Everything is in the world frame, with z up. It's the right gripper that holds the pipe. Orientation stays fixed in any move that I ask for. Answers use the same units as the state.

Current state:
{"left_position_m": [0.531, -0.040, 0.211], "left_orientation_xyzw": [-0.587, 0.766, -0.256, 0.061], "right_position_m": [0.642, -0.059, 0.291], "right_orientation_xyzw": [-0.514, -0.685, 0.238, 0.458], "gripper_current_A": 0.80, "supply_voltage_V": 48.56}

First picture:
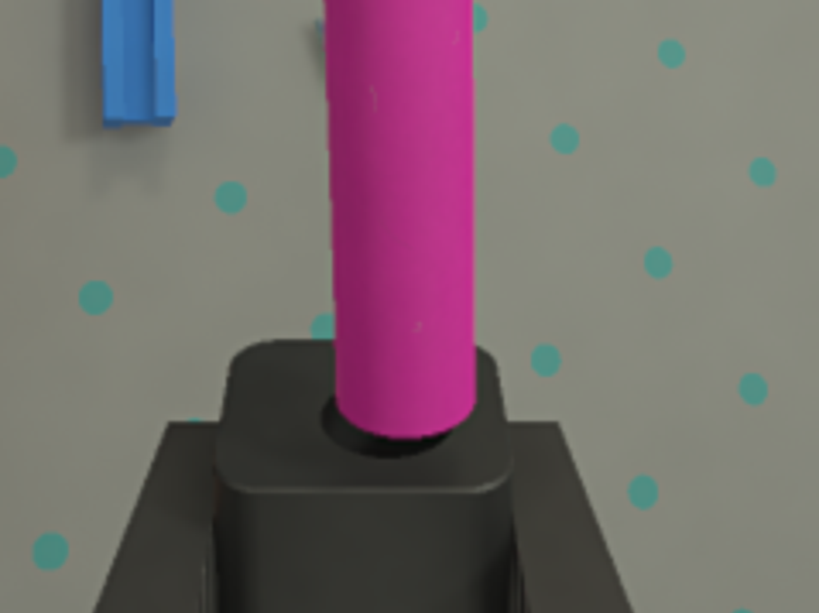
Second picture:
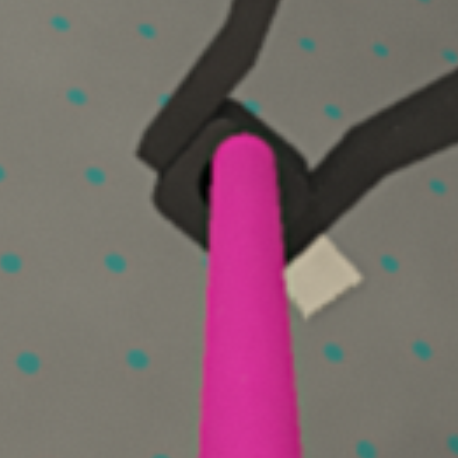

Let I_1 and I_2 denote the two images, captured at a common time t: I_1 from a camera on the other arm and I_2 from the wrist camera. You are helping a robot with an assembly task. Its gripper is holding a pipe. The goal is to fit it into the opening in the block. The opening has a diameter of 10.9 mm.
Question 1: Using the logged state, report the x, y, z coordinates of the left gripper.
[0.531, -0.040, 0.211]
